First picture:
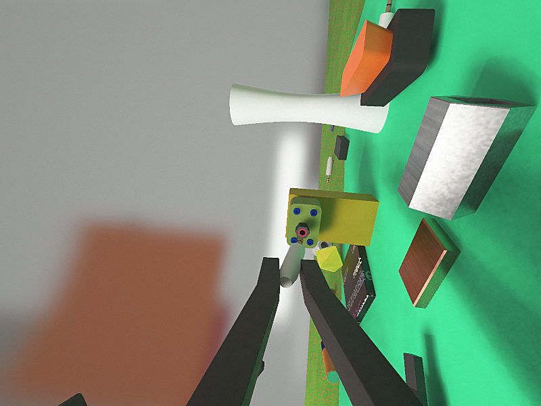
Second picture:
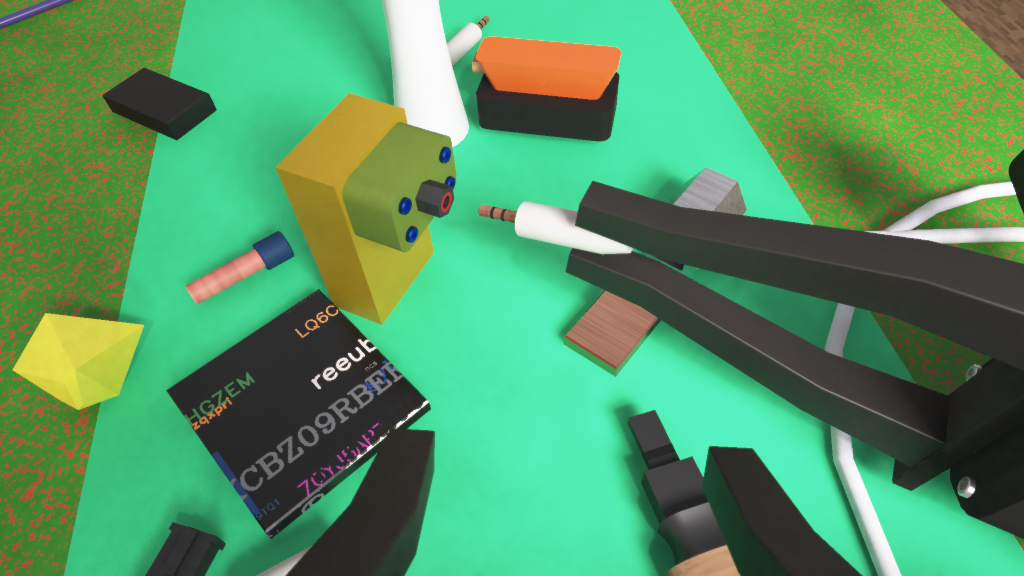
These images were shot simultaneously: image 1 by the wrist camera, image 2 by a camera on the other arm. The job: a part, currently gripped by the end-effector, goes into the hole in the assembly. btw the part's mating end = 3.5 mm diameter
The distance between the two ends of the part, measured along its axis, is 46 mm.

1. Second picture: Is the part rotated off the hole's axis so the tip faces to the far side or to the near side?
Far side

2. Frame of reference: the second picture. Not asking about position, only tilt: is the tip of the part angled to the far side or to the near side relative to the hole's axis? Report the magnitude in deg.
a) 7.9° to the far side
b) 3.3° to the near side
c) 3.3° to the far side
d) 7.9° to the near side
a

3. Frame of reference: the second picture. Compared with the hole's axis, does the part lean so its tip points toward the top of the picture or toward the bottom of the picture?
Down

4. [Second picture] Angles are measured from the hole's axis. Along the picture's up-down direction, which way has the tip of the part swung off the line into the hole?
Downward

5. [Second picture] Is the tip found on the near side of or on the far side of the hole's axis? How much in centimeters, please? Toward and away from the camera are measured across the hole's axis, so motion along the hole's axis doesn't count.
0.1 cm to the near side

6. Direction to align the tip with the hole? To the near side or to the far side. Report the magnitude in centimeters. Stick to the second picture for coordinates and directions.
0.1 cm to the far side

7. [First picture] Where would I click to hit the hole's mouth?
[302, 232]

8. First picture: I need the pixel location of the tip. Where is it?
[301, 239]

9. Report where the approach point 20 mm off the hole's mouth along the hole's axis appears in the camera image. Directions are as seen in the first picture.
[302, 246]

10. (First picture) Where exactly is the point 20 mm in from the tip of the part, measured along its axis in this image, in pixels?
[295, 255]

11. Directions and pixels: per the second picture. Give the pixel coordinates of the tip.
[480, 210]

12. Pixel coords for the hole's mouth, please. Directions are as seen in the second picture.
[446, 202]

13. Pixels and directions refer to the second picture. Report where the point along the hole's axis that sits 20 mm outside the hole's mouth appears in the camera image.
[507, 222]

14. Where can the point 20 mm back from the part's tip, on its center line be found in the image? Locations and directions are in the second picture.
[542, 222]

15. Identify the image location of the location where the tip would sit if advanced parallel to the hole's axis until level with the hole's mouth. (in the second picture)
[446, 199]

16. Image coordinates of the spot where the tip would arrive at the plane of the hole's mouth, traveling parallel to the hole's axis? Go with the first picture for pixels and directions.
[300, 232]
